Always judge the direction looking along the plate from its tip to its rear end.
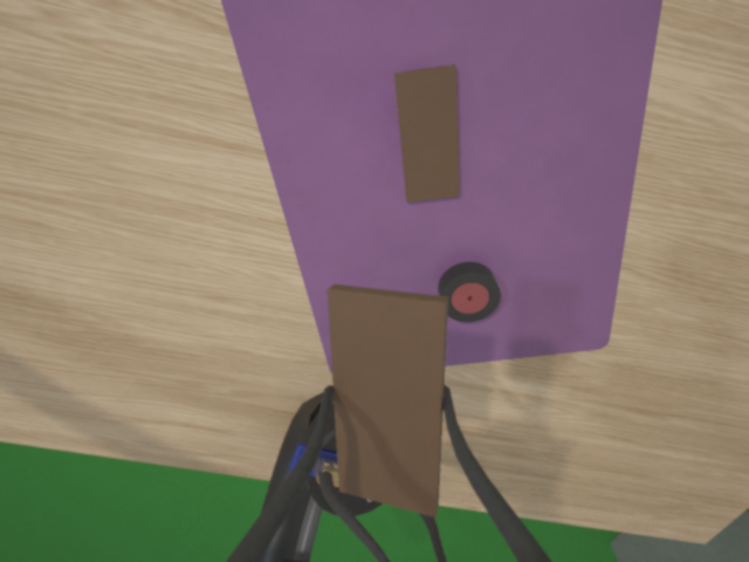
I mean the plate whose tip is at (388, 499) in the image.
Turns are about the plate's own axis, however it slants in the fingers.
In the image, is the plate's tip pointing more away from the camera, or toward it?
Away
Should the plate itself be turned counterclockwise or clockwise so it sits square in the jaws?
Clockwise
